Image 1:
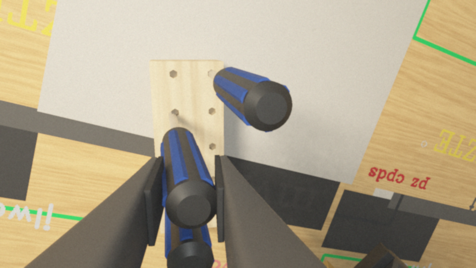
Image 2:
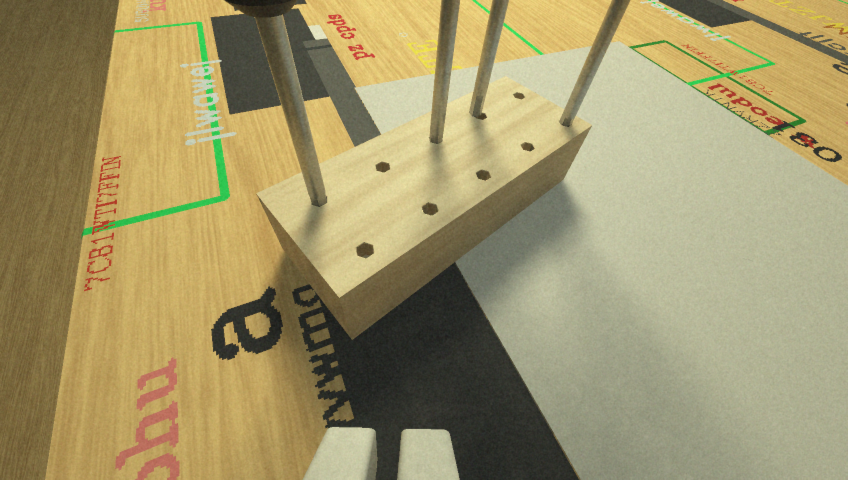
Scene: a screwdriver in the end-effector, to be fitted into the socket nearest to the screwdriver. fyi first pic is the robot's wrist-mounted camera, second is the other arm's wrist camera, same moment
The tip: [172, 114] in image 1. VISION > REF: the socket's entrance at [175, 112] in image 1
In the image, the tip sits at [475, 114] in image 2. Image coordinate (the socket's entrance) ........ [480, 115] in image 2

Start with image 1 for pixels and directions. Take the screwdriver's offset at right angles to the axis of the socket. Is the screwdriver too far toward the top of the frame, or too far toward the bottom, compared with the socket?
Too far toward the bottom
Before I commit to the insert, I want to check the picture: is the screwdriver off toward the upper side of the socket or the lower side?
It's off toward the lower side in the picture.
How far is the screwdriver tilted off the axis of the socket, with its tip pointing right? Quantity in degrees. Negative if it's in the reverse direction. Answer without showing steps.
-1
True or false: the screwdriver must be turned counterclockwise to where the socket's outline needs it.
False
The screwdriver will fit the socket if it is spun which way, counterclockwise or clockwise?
clockwise
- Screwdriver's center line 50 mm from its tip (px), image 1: [176, 134]
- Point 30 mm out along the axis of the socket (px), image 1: [176, 122]
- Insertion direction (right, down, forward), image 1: [-0.22, -0.27, 0.94]
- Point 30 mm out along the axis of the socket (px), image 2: [496, 42]
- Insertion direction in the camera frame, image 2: [-0.06, 0.60, 0.80]
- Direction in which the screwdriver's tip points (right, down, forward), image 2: [-0.07, 0.58, 0.81]
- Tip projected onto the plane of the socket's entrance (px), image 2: [474, 114]
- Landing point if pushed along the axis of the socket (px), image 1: [172, 114]
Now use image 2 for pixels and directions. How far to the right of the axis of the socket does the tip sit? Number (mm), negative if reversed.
-2.5
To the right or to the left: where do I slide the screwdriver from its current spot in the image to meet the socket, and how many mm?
To the right, 2.5 mm
